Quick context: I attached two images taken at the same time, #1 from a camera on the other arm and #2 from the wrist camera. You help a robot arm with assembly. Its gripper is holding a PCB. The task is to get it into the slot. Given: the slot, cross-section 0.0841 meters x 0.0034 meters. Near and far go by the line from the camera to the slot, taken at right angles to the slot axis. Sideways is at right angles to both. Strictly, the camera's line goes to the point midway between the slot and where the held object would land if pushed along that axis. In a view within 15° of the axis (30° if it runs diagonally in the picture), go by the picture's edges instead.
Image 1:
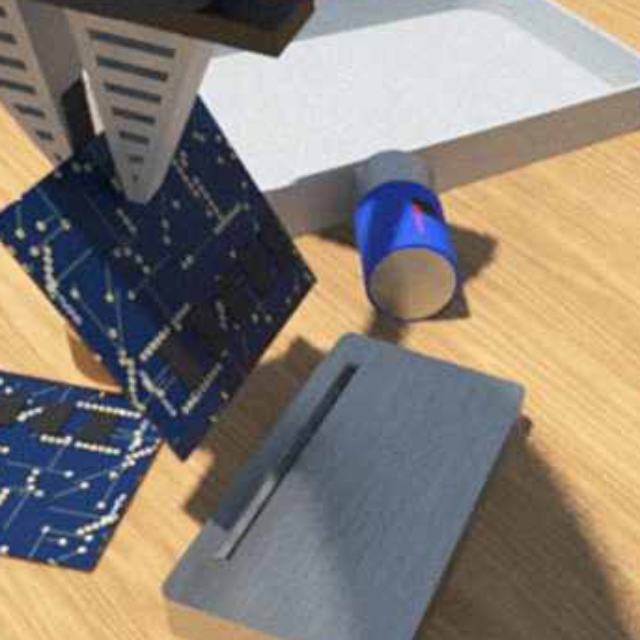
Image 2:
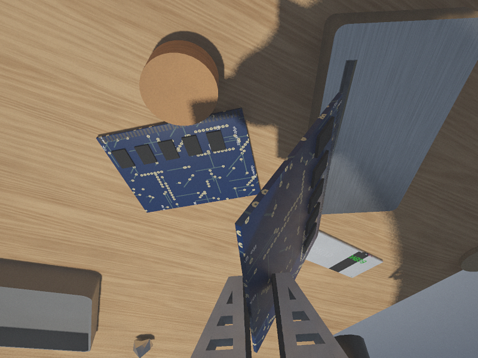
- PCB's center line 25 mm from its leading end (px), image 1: (201,284)
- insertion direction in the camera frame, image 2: [-0.03, -0.69, 0.72]
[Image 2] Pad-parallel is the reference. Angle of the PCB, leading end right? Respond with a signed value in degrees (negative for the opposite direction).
34
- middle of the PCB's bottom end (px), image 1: (257,362)
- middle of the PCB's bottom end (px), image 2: (326,179)
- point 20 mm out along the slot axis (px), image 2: (343,168)
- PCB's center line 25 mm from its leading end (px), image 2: (303,217)
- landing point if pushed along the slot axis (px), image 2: (312,142)
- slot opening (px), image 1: (294,450)
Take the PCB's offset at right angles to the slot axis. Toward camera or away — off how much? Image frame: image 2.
5.8 mm toward the camera.
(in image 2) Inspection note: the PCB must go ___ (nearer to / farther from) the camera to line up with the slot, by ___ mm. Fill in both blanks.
Farther from, 5.8 mm
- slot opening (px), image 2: (332,143)
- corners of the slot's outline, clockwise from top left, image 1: (348,362), (358,365), (228,558), (216,554)
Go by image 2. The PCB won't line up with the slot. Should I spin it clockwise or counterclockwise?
Spin it 3° clockwise.
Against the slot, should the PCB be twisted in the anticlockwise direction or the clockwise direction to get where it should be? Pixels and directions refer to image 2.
clockwise
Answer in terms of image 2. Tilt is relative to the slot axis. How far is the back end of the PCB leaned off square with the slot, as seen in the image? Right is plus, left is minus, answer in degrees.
-31°
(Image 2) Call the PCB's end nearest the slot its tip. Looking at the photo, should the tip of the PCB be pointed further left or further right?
It should be pointed further left.
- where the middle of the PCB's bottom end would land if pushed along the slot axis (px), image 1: (262,436)
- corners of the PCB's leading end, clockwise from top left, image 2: (337,97), (342,97), (318,233), (315,232)
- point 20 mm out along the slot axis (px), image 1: (292,398)
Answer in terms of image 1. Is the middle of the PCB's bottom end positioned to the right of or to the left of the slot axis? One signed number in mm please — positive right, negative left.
-8.8
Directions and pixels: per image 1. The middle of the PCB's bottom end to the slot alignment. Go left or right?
right
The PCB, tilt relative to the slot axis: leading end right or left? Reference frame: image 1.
right
